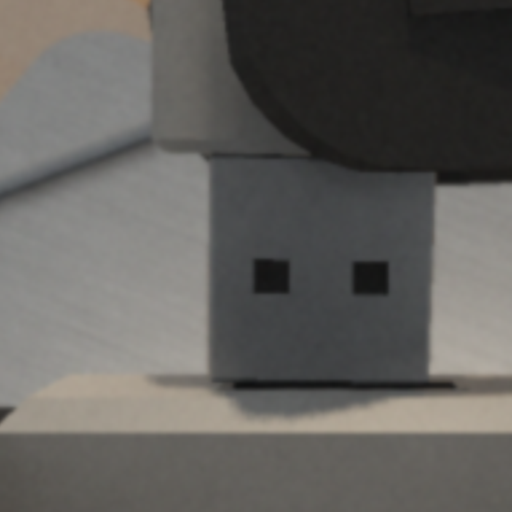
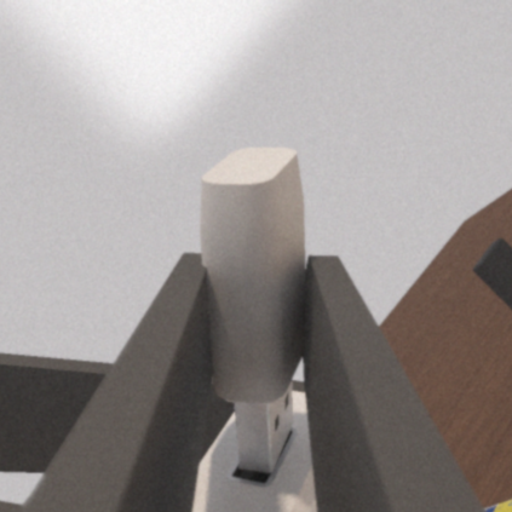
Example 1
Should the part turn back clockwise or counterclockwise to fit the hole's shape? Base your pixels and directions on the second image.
clockwise
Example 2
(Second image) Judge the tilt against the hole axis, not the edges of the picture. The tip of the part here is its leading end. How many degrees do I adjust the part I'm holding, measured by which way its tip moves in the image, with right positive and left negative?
-2°
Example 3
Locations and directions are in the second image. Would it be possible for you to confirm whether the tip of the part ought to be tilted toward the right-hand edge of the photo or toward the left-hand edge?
It ought to be tilted toward the left-hand edge.
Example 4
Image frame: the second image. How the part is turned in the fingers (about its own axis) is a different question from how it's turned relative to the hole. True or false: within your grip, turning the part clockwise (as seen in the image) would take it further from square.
True
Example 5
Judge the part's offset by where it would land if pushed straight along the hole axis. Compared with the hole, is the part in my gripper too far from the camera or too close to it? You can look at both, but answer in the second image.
It's too far from the camera.
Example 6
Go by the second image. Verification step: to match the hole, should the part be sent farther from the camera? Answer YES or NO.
NO
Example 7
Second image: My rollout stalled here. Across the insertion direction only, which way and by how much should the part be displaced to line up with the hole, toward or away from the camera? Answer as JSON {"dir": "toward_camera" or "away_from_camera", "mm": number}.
{"dir": "toward_camera", "mm": 1}
